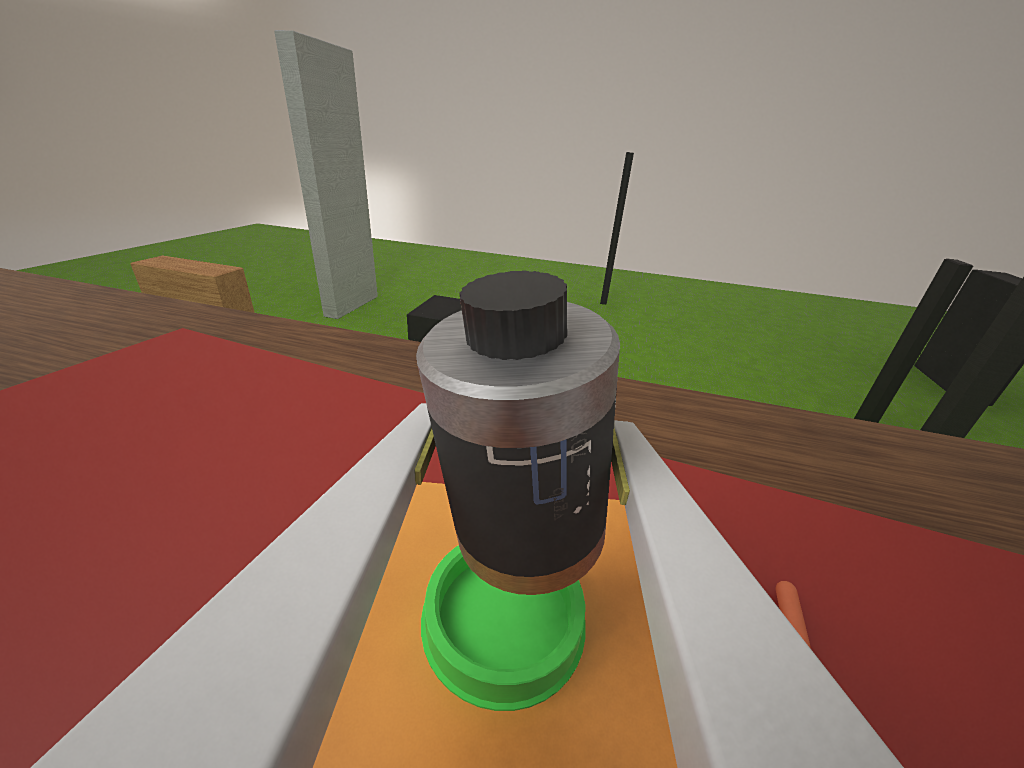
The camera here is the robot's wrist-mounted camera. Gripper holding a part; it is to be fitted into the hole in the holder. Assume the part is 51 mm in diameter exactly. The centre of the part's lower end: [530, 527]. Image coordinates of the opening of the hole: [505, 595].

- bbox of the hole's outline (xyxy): [439, 541, 571, 666]
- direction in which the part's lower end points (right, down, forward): [0.07, 0.83, 0.55]
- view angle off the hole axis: 33 deg
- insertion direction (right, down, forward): [-0.06, 0.86, 0.50]
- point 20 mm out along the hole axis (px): [508, 562]
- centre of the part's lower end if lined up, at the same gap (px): [511, 526]
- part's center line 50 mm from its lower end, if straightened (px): [545, 409]
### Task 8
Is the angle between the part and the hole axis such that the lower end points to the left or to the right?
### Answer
right
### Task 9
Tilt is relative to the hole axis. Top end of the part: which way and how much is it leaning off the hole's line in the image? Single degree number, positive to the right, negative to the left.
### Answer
-7°
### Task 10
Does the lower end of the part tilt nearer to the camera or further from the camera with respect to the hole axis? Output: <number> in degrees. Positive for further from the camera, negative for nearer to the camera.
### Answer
4
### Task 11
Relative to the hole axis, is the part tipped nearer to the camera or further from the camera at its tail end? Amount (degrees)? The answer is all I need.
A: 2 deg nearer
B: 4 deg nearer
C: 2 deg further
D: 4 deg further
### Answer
B
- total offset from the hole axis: 6.8 mm
